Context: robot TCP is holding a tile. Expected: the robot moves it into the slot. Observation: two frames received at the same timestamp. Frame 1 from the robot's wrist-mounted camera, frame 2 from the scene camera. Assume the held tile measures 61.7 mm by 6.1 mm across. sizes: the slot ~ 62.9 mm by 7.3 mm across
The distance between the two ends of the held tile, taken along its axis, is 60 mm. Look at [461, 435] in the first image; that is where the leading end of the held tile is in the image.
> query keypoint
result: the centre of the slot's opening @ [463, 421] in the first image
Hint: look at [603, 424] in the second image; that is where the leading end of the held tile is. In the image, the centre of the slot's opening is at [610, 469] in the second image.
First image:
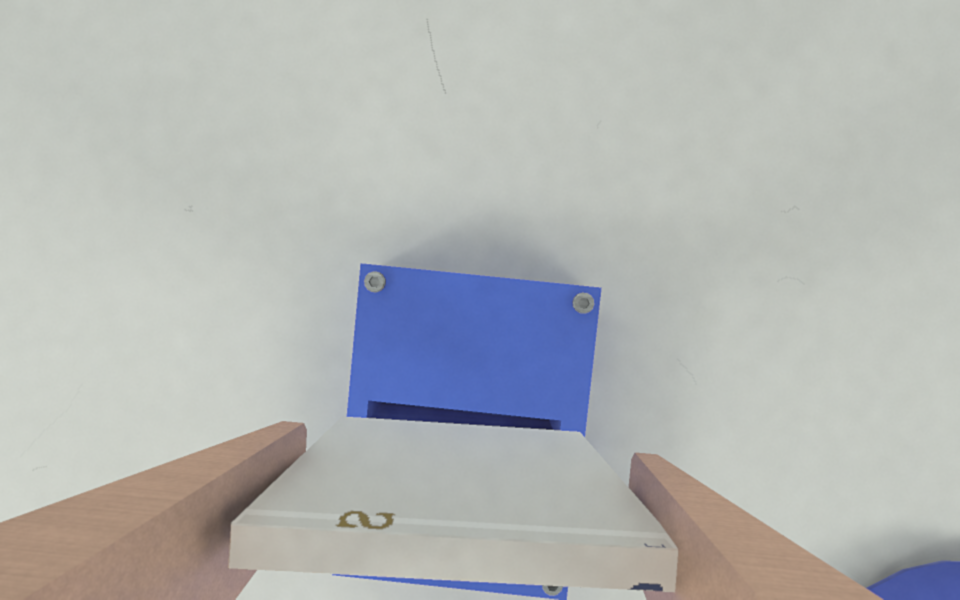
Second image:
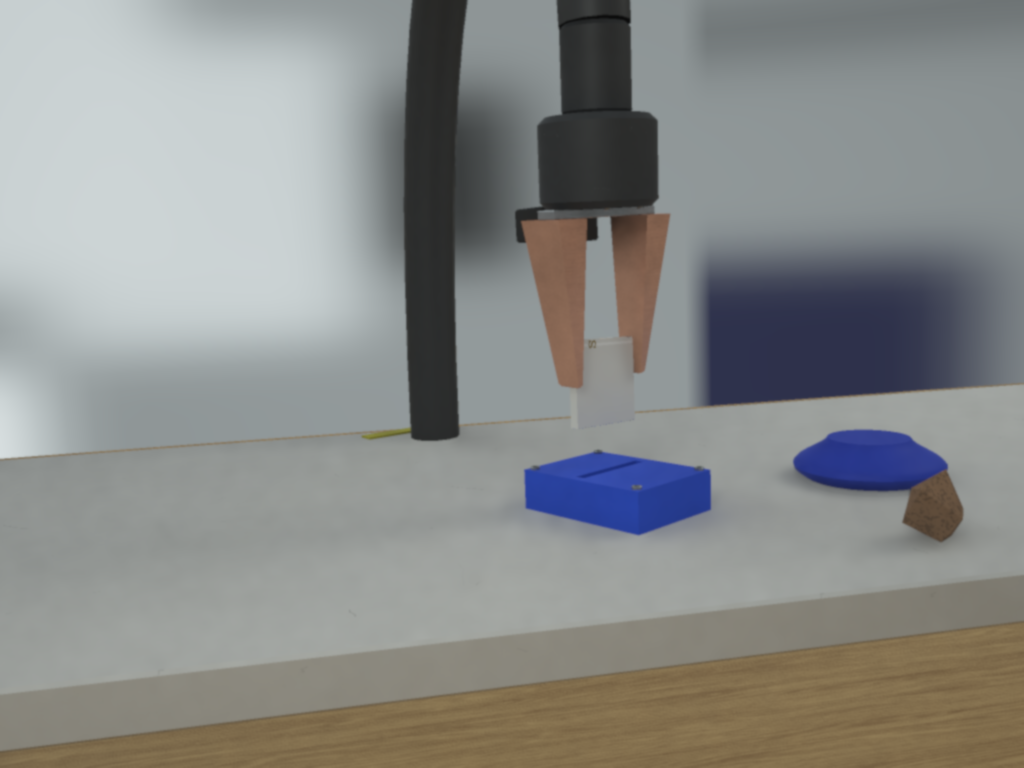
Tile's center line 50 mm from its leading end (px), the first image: [459, 525]
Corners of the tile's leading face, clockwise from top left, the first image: [342, 416], [579, 431], [577, 454], [340, 439]
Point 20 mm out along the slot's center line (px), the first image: [459, 442]
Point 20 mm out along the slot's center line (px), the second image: [610, 440]
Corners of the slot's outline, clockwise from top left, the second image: [576, 476], [635, 460], [643, 461], [584, 478]
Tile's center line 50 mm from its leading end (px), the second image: [601, 352]
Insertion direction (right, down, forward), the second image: [0.04, 0.99, 0.14]
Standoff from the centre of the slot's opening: 31.2 mm
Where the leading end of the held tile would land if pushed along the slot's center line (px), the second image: [605, 467]
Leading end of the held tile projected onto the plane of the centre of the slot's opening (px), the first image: [466, 404]
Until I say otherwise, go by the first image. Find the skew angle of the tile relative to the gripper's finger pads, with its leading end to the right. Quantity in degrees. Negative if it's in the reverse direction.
-4
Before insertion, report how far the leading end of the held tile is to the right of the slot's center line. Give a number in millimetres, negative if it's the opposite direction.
0.0
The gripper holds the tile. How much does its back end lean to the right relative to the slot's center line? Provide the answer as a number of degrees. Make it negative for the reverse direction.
2
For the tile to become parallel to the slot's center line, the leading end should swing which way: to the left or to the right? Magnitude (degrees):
Right, 2°
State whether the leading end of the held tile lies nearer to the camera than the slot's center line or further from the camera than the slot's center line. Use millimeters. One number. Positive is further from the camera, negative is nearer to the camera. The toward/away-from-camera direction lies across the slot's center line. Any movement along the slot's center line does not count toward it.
-5.5
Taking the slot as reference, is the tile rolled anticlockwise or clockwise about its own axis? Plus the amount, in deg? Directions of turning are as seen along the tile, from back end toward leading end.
Anticlockwise, 2°
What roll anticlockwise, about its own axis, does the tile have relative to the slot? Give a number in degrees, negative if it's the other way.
2
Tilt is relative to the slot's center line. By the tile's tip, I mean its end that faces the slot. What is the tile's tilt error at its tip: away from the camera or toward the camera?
The tip is off by 3° away from the camera.
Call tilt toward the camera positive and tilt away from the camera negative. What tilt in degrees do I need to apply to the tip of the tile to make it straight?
+3°
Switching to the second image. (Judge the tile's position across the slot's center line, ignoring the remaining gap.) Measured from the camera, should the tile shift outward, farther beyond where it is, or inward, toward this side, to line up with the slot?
Inward
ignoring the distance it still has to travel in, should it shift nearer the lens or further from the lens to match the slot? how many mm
nearer the lens, 3.9 mm
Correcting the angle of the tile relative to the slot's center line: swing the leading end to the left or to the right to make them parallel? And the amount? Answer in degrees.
0°
